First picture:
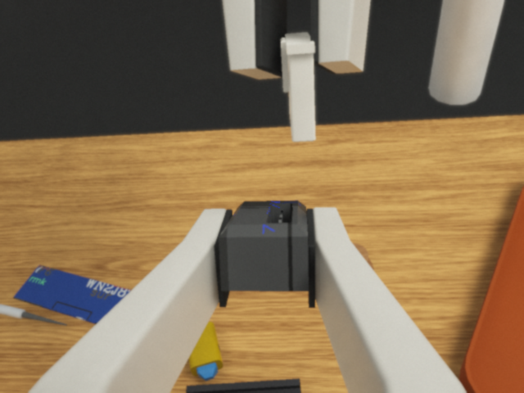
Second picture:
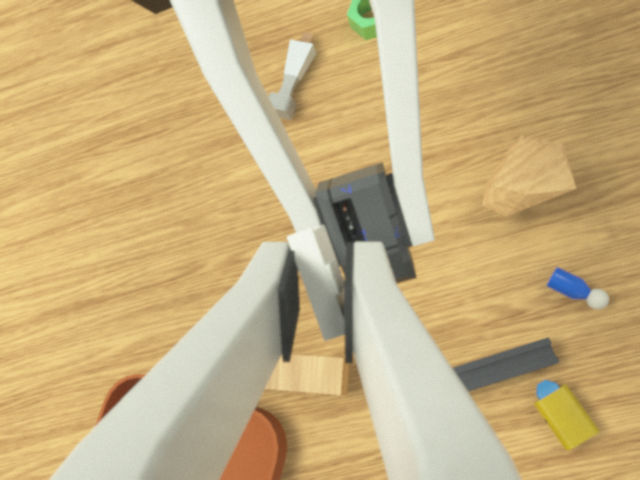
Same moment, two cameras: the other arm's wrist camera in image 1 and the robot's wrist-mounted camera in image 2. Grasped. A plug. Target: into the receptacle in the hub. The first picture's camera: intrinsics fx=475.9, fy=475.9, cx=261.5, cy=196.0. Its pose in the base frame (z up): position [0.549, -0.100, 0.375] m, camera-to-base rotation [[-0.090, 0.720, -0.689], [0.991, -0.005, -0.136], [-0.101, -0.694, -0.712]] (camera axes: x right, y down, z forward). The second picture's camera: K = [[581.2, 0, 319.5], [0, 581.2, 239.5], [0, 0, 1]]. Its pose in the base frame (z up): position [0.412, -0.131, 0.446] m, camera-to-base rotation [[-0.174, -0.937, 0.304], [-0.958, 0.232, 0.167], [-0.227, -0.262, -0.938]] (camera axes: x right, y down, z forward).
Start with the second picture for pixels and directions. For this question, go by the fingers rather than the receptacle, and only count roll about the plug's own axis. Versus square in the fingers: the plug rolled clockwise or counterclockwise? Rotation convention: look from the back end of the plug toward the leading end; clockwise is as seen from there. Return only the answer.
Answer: Counterclockwise
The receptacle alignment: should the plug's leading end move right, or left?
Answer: Right
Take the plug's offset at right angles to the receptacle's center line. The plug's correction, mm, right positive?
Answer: 6 mm
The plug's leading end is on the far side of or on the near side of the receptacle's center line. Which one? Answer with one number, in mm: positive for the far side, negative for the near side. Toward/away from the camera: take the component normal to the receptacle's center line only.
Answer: 2
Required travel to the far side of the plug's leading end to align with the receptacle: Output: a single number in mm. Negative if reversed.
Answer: -2
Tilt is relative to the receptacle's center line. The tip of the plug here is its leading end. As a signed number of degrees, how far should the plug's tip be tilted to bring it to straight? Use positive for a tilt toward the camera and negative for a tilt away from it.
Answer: +13°
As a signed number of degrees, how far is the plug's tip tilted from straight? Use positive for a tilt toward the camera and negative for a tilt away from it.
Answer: -13°
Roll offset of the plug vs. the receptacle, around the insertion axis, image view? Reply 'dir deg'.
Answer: ccw 2
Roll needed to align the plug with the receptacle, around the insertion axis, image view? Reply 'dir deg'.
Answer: cw 2
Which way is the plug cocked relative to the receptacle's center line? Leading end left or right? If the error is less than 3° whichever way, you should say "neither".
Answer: Right
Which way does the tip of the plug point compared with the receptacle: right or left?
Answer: Right
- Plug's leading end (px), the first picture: x=301, y=127
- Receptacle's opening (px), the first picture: x=280, y=212
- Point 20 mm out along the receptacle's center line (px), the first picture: x=278, y=137
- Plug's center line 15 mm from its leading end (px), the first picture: x=299, y=68
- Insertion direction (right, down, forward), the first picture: [0.03, 0.98, 0.18]
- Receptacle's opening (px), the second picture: x=354, y=238
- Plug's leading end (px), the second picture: x=329, y=270
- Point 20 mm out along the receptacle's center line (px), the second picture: x=351, y=262
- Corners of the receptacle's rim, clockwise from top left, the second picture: x=331, y=203, x=351, y=197, x=376, y=271, x=356, y=277
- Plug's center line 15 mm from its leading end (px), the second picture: x=322, y=279
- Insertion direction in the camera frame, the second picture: [0.08, -0.33, 0.94]
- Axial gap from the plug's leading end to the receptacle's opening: 22 mm
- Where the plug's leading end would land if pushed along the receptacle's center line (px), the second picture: x=334, y=242
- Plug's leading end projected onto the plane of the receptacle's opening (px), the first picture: x=302, y=212
